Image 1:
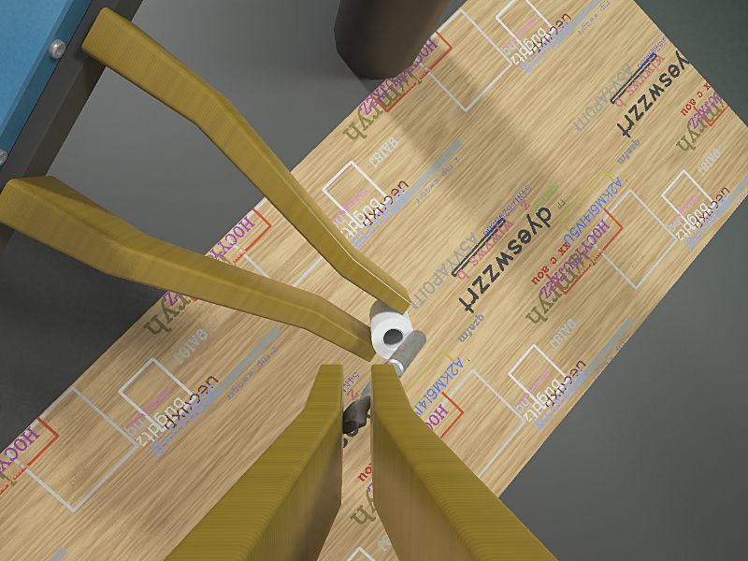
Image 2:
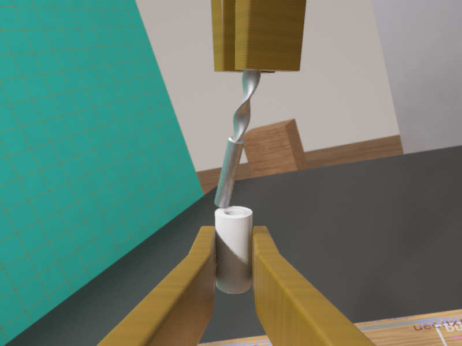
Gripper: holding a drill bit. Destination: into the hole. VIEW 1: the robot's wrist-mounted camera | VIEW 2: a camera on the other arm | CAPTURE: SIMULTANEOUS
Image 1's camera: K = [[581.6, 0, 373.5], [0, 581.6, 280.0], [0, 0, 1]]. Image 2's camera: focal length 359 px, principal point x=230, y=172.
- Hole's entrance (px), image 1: x=393, y=339
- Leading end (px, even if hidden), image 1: x=417, y=338
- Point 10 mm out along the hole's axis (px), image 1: x=395, y=350
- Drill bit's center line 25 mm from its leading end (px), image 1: x=394, y=368
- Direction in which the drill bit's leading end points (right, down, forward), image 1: [0.31, -0.21, 0.93]
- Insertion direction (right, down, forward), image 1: [-0.03, -0.21, 0.98]
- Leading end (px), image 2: x=221, y=204
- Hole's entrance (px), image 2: x=233, y=211
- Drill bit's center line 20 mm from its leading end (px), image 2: x=232, y=155
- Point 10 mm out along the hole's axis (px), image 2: x=233, y=184
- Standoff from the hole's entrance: 1 mm
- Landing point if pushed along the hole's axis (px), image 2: x=221, y=206
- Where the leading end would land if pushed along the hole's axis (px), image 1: x=417, y=337
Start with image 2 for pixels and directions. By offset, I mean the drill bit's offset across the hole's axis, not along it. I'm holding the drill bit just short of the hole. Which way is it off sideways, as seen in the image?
Left.
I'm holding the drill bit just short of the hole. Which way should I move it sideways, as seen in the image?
Right.
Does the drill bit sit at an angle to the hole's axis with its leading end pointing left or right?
Left
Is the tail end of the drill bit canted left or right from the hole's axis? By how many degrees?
12 degrees right
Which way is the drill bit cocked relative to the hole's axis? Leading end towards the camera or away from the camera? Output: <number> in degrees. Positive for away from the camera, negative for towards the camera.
17
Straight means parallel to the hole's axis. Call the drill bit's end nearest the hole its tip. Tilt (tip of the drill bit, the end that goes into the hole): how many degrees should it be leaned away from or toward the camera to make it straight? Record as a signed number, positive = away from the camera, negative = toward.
-17°
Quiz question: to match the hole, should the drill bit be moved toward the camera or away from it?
Toward it
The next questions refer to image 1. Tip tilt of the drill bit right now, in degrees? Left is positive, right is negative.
-19°
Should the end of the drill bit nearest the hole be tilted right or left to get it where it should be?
left
